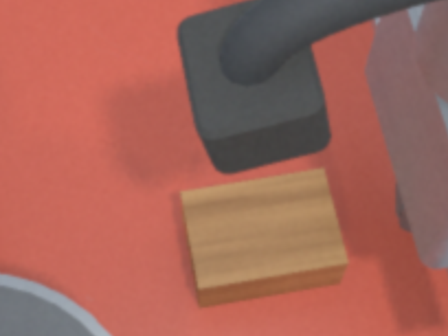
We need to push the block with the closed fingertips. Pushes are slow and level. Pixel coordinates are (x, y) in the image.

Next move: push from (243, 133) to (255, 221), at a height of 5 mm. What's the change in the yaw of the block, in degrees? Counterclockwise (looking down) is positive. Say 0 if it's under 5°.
0
